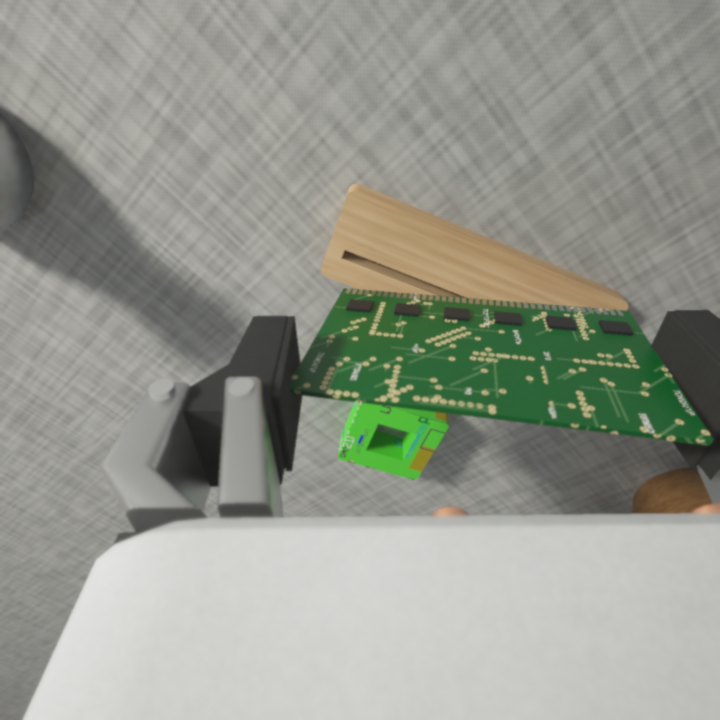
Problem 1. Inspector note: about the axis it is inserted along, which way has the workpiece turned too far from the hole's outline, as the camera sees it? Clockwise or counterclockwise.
counterclockwise
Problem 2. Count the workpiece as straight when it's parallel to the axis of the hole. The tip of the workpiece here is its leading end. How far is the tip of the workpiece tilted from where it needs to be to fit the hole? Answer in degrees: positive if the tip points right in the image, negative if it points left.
+5°
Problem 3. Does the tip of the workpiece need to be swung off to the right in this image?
No.
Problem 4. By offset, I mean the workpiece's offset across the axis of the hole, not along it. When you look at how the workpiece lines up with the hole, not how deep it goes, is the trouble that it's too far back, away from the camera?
No
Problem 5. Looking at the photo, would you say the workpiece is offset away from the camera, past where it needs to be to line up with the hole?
No
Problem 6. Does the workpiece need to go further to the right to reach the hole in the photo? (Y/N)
N
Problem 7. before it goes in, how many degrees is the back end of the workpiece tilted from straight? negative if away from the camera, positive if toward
+6°
